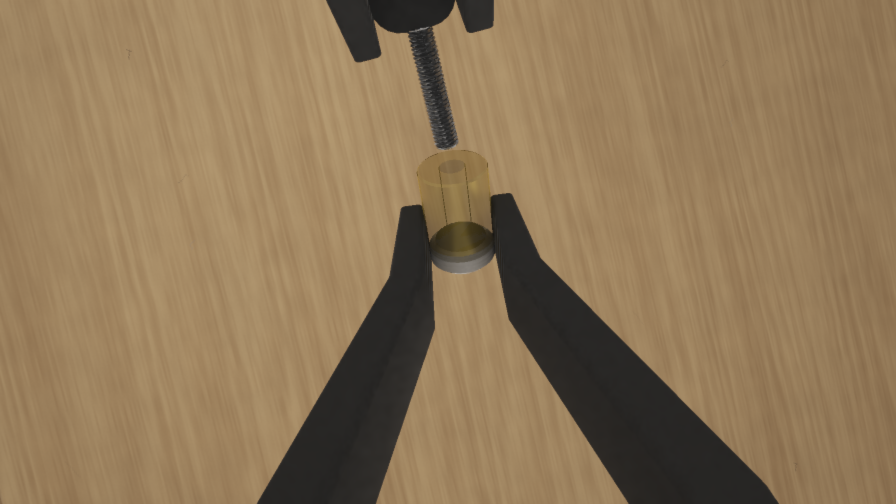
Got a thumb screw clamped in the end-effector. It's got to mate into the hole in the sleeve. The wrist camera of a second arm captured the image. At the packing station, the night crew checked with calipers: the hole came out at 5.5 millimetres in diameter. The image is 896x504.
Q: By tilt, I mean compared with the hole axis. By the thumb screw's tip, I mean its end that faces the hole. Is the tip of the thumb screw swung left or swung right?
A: It's swung right.
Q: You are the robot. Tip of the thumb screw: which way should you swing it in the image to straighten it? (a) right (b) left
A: b
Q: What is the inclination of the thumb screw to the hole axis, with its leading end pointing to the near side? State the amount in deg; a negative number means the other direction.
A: 3
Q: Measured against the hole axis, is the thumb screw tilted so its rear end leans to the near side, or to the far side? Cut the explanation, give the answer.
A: Far side
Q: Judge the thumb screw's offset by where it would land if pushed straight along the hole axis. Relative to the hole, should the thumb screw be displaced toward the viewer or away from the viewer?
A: Toward the viewer
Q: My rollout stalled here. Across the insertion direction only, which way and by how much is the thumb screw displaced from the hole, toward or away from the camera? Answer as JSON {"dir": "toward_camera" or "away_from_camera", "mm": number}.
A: {"dir": "away_from_camera", "mm": 2}
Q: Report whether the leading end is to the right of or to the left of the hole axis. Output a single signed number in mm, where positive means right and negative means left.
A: 0
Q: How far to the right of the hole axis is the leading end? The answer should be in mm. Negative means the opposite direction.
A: 0
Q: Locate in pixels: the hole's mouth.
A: (451, 166)
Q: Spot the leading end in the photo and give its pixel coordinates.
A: (447, 144)
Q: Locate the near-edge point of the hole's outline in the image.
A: (452, 173)
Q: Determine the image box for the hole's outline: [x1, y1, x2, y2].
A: [438, 159, 465, 173]
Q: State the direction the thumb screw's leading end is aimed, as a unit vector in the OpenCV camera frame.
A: [0.21, 0.80, 0.56]
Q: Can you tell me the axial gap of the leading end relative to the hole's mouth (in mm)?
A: 4 mm
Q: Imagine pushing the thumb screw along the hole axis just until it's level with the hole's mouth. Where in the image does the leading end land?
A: (449, 161)
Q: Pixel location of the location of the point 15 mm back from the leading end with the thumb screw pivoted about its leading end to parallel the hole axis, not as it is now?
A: (438, 73)
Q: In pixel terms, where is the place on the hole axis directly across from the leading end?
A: (449, 149)
